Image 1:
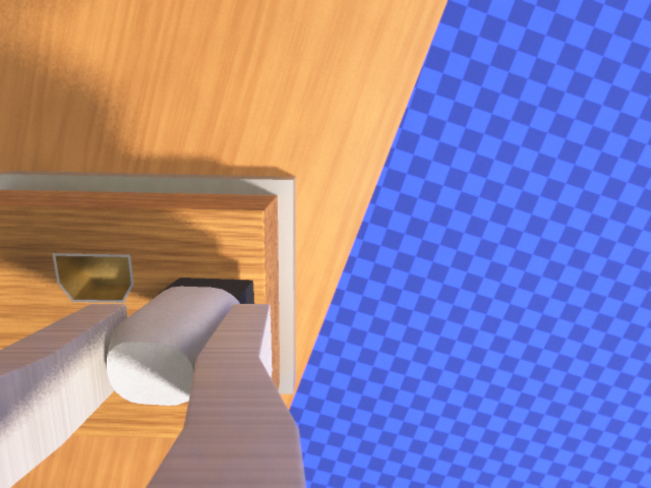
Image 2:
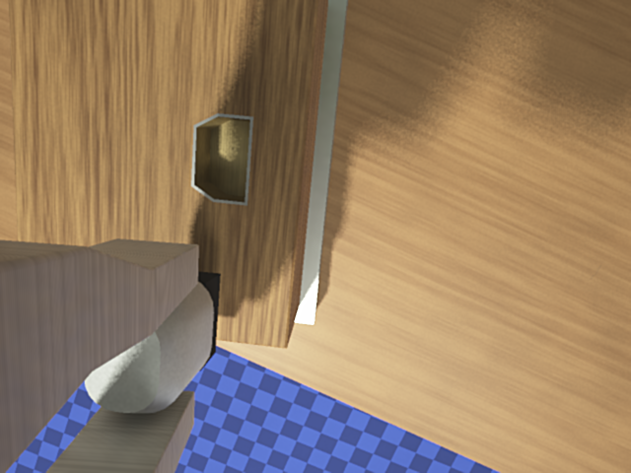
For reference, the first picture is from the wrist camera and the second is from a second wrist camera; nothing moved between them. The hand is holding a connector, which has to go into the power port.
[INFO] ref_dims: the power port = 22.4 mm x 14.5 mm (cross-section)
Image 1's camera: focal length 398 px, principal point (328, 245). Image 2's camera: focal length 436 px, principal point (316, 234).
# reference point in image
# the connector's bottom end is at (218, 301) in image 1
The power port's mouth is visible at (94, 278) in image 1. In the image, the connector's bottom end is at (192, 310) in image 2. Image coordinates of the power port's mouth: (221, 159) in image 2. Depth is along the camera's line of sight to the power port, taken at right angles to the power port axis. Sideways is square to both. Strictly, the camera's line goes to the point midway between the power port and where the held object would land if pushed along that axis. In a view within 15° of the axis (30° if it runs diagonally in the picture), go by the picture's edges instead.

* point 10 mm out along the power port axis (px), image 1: (75, 290)
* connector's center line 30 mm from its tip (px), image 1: (169, 353)
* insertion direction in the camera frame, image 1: [0.00, -0.26, 0.97]
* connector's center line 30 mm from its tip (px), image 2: (141, 349)
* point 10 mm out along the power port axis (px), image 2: (210, 159)
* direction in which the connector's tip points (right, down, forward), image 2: [0.06, -0.09, 0.99]
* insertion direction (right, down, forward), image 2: [0.07, -0.19, 0.98]
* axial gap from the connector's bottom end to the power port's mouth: 9.0 mm
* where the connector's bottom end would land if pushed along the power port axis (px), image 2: (203, 299)
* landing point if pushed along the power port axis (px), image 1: (225, 289)
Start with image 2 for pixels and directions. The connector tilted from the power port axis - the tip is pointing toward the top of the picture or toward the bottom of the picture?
down
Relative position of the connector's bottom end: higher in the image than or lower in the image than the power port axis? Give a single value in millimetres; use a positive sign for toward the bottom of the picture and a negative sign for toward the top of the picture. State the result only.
31.1
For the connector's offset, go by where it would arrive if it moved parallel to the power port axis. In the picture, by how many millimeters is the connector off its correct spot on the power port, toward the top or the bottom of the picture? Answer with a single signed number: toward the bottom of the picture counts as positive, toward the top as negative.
+31.1 mm
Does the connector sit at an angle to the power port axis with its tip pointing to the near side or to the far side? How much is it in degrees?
far side, 3 deg
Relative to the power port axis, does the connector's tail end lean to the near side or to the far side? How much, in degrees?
near side, 3 deg
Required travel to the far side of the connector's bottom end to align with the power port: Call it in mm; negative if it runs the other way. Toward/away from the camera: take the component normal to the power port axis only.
-26.7
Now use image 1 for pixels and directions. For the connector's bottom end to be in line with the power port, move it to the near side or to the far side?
far side
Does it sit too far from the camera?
No.
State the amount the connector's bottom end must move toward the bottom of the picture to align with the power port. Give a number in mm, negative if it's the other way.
-29.2
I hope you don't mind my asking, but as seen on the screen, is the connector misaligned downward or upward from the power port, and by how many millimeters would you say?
Downward, 29.2 mm
